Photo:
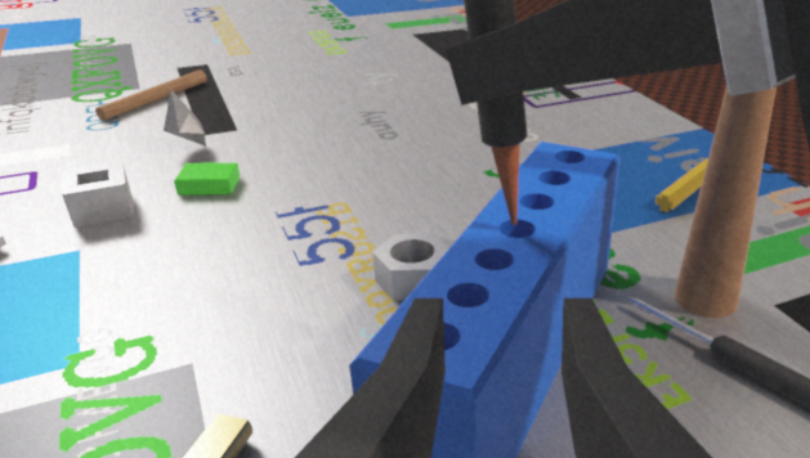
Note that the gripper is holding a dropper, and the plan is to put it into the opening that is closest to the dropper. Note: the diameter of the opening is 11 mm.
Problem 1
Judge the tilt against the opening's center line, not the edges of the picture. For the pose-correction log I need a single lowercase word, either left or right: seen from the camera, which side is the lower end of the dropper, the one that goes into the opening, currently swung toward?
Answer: right

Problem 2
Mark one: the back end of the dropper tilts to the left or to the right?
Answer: left
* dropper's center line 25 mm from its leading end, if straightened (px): [516, 144]

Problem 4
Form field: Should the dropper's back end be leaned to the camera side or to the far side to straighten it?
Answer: The back end should be leaned 8.4° to the camera side.
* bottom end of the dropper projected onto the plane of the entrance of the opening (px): [514, 230]
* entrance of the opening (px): [517, 228]
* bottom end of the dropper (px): [514, 223]
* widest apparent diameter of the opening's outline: 37 px
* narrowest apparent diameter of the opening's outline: 19 px
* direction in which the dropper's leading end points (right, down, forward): [0.11, 0.90, 0.42]
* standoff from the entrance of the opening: 2 mm
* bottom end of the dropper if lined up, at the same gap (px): [517, 221]

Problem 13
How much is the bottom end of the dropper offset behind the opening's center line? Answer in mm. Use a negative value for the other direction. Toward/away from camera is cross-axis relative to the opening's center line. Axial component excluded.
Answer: -1

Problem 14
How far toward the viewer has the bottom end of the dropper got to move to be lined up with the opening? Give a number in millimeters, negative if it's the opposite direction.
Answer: -1
